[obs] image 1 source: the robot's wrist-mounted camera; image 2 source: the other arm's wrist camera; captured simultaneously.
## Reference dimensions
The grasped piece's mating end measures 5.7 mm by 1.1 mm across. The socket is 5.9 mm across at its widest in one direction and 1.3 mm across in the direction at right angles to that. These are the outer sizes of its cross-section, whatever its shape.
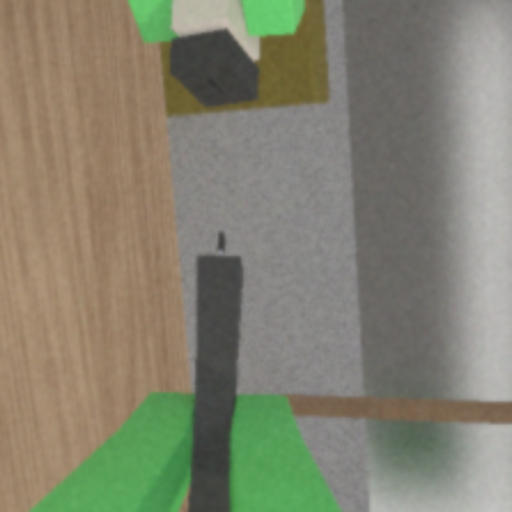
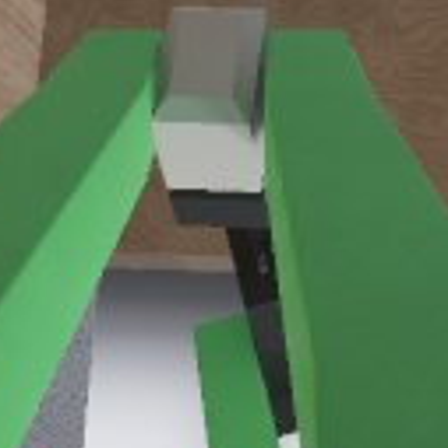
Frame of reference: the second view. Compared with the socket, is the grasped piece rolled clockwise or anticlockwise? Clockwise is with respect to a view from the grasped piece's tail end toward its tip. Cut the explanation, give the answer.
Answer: clockwise

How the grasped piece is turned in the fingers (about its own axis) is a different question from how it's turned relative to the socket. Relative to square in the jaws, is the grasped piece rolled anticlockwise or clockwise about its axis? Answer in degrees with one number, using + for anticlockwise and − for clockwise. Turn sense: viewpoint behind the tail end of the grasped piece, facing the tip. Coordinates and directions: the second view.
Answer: 0

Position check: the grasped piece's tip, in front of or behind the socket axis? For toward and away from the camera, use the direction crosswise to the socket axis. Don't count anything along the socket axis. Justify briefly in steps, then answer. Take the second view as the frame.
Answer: The second view: tip at (256, 238), socket at (231, 170)
The first view: tip at (221, 235), socket at (215, 86)
Let g be the gap along the axis, d the offset away from the second view's camera, and s the offset to the right in the second view
s ≈ 1.5 mm
In the second view it looks 9.9 mm out along the axis: 0.53 g - 0.85 d + 0.01 s = 9.9
In the first view it looks 25.8 mm out along the axis: 0.9 g + 0.43 d - 0.06 s = 25.8
Solving: g = 26.4 mm, d = 4.9 mm
=> behind

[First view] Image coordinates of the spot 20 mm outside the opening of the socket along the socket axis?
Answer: (211, 192)

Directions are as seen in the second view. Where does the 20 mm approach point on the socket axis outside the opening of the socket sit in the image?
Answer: (247, 249)

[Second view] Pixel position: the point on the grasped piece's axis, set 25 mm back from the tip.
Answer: (271, 317)

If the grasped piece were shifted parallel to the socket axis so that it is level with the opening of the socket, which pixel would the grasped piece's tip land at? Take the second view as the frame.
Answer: (236, 134)

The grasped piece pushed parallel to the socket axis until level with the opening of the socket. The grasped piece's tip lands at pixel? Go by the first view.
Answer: (226, 98)

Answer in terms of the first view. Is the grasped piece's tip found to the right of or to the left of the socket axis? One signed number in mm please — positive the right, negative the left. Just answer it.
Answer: 2.1

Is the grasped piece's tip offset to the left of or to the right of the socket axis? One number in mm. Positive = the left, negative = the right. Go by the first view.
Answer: -2.1

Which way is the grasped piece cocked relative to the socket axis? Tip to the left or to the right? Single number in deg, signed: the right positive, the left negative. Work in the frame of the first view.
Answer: 0

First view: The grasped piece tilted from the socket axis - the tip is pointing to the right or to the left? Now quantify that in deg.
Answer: 0°
